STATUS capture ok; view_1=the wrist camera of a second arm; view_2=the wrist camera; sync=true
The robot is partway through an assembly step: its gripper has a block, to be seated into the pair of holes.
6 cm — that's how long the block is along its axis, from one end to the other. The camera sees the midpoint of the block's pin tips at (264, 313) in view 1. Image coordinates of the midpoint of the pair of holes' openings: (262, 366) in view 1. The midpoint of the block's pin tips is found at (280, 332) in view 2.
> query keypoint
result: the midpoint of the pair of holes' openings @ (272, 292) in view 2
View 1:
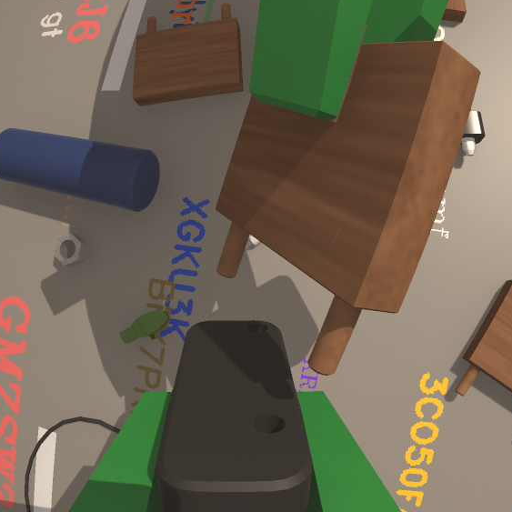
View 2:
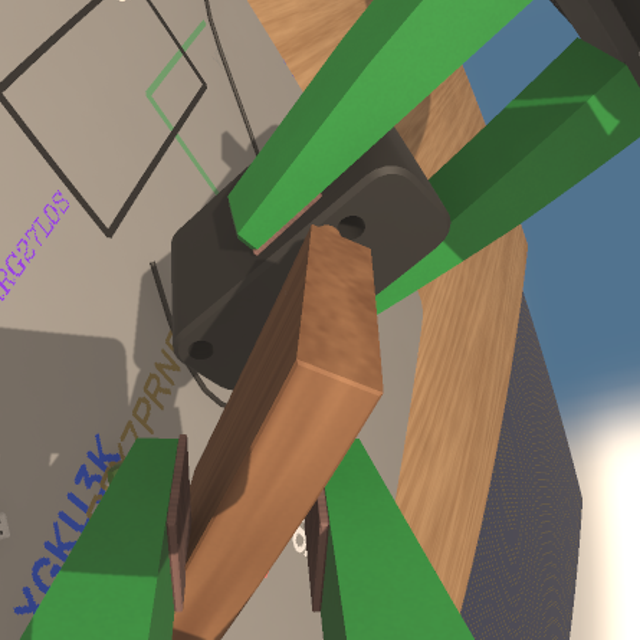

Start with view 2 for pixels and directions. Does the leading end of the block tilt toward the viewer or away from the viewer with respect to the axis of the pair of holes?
Away
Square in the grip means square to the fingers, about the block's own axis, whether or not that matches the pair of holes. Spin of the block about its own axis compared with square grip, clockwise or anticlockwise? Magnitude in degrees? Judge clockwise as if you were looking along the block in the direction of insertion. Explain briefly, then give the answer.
Across its leading end, its midline runs from (269, 327) to (292, 336)
Square in the fingers, that would run from (268, 331) to (293, 332)
So it's rolled about 21° clockwise
So: Clockwise, 21 degrees
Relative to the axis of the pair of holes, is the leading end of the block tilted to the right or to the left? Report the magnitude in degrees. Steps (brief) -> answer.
Leading end at (280, 332)
50 mm back along its center line: (253, 492)
If it were straight, that would be at (321, 536)
The difference has a component of 56.7 px to the left
At about 6.47 px/mm, that's 56.7 / 6.47 = 8.8 mm
Its back end leans asin(8.8 / 50) = 10° that way, so its leading end points to the right
So: Right, 10 degrees
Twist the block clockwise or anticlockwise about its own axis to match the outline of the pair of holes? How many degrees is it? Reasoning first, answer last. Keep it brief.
Across its leading end, its midline runs from (269, 327) to (292, 336)
Matched to the pair of holes, that would run from (272, 323) to (289, 340)
So it's rolled about 24° anticlockwise
So: Clockwise, 24 degrees
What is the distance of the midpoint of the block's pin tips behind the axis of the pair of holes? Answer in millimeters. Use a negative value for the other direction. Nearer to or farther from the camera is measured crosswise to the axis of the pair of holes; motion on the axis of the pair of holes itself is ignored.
-0.3
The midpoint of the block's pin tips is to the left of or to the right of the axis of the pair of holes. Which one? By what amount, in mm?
Right, 0.1 mm
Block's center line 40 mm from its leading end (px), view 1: (323, 143)
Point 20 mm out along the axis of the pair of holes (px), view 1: (263, 287)
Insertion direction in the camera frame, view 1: [0.00, 0.97, 0.23]
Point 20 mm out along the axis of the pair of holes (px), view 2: (284, 353)
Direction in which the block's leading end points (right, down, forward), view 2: [0.12, -0.35, 0.93]
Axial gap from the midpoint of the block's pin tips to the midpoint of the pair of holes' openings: 13.7 mm
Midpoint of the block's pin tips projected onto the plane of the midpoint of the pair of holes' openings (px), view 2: (272, 291)
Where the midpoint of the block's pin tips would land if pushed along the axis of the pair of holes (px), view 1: (263, 367)
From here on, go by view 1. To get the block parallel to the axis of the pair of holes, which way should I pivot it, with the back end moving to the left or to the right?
Left
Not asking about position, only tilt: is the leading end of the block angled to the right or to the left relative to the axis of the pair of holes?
Left
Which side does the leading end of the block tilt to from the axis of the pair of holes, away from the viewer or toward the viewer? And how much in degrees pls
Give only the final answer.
Toward, 2 degrees
